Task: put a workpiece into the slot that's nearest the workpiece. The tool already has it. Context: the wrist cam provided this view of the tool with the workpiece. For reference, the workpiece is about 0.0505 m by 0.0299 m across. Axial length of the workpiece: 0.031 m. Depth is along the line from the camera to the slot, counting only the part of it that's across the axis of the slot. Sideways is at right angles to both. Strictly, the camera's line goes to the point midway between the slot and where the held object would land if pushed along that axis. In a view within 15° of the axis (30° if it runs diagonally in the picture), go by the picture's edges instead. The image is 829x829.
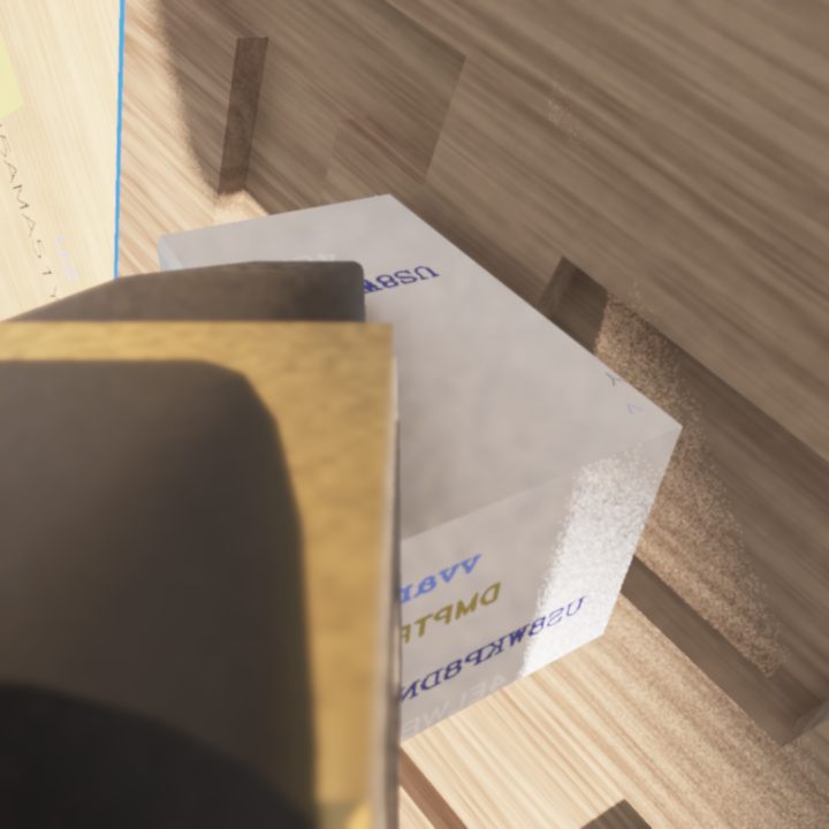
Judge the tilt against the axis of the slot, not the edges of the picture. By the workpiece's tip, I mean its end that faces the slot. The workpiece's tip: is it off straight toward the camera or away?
Toward, by 12.1°.
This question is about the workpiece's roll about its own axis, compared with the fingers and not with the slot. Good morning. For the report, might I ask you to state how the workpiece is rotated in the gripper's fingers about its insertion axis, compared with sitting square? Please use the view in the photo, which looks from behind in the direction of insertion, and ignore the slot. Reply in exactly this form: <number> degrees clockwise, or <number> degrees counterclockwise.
7.3 degrees clockwise
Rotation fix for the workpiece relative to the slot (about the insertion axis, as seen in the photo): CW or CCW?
CW
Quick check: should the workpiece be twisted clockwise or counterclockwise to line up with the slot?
clockwise
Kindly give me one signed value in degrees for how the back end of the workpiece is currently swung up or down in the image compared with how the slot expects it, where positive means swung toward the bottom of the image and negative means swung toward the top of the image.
-10.8°
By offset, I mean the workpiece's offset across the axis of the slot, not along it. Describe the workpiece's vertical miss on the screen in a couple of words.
Too far up
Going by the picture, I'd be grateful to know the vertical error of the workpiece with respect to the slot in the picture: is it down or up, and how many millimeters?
Up, 22 mm
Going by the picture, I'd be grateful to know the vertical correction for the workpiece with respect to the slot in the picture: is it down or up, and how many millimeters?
Down, 22 mm
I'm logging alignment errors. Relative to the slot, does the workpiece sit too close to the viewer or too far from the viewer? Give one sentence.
It sits too far from the viewer.
